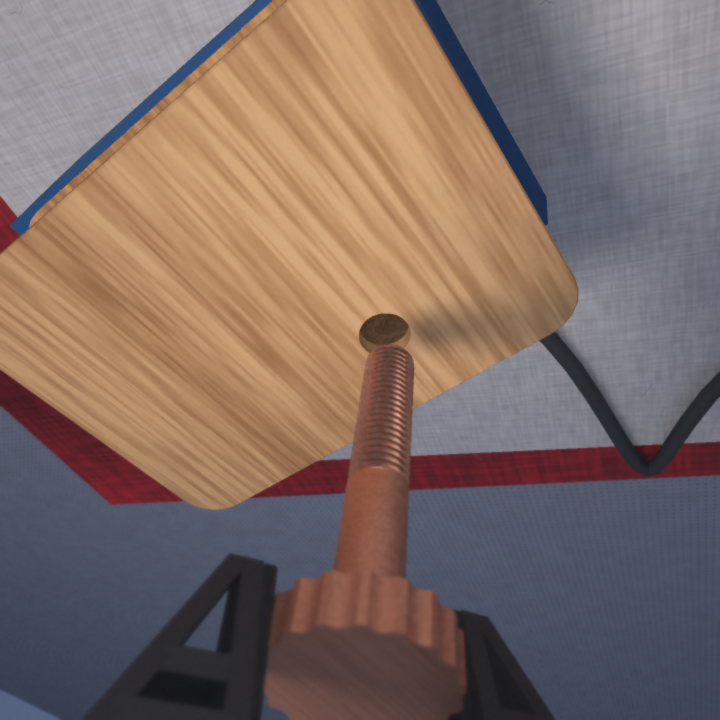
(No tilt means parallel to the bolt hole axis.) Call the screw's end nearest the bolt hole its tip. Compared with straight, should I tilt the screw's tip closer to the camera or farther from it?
Closer to the camera.

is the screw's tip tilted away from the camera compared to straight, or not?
yes

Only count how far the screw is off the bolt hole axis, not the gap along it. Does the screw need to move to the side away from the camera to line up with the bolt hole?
Yes

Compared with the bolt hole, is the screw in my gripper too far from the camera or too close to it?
It's too close to the camera.

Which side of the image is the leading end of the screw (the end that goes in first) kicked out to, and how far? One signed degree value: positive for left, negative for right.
-7°

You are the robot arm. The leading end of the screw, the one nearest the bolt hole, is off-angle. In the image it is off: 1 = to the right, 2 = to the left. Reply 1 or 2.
1
